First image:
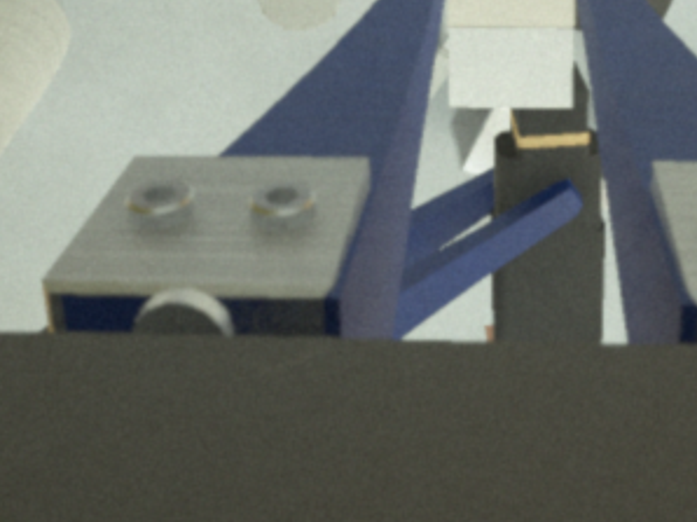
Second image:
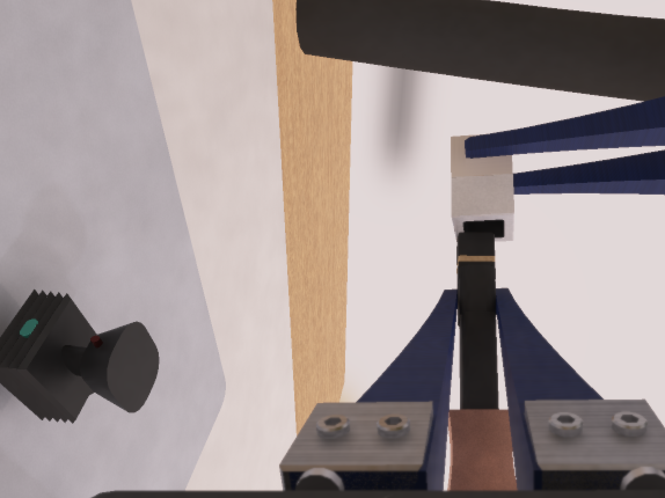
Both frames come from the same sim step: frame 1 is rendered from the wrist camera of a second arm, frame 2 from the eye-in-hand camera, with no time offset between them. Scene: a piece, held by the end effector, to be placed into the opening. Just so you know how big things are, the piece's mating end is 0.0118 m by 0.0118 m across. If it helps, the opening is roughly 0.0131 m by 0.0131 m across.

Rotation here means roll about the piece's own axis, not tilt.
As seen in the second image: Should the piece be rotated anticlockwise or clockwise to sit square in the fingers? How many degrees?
anticlockwise, 5.0°
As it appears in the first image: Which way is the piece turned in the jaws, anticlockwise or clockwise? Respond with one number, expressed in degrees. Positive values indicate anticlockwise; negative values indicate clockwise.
5.0
